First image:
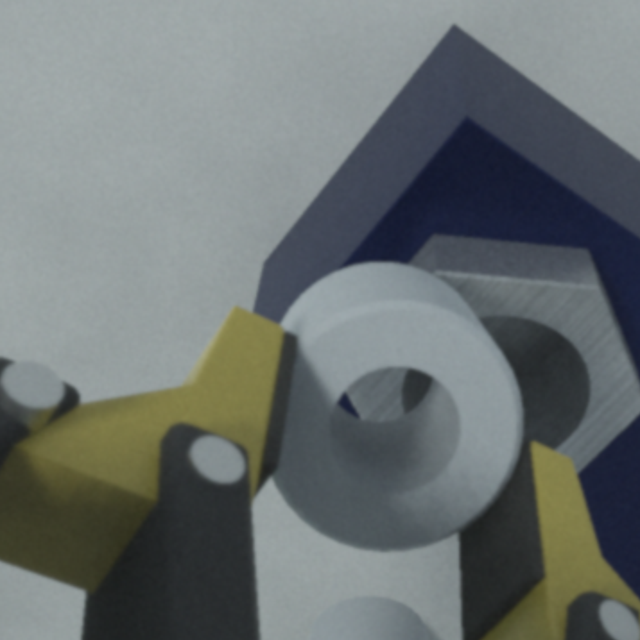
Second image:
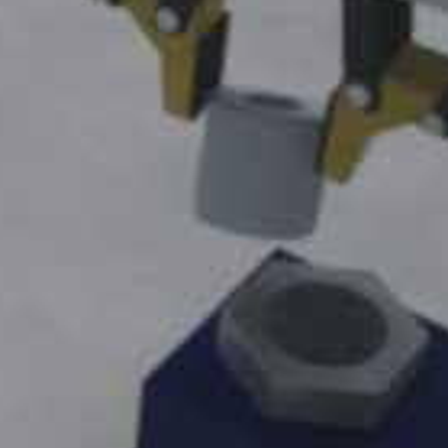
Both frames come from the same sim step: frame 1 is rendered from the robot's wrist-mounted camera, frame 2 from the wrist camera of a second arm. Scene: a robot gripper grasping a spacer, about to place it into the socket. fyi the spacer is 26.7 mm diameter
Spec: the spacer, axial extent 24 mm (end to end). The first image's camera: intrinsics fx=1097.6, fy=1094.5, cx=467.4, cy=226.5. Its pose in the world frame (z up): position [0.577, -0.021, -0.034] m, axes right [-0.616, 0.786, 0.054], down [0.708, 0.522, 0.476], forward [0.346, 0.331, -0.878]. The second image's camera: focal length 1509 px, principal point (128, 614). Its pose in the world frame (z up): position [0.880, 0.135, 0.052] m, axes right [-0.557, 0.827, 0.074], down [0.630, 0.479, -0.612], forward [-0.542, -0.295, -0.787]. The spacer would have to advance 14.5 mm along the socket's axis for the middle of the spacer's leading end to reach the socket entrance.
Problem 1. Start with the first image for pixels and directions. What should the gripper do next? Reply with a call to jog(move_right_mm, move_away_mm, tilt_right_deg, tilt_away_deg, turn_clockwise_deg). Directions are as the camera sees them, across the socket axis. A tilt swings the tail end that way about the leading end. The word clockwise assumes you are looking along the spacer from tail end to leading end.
jog(15.1, 16.1, -6, 20, 0)
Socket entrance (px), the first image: (496, 395)
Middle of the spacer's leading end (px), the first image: (379, 369)
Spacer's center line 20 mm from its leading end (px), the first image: (392, 418)
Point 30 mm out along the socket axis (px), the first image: (516, 550)
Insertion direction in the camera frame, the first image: [-0.05, -0.48, 0.88]
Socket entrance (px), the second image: (325, 323)
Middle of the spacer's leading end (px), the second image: (253, 219)
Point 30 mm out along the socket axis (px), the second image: (352, 205)
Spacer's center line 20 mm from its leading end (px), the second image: (271, 121)
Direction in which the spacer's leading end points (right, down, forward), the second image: [-0.14, 0.85, 0.51]
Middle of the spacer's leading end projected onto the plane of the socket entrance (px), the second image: (244, 274)
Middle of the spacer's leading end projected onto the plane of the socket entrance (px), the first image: (381, 305)
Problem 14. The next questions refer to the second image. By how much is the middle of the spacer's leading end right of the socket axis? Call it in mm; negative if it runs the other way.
-19
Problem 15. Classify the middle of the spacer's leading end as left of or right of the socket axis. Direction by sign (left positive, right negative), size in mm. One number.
19
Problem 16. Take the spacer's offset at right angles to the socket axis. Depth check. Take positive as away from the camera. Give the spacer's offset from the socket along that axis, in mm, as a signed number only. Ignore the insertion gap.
+11
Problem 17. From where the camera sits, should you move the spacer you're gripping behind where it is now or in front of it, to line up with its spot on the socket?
In front
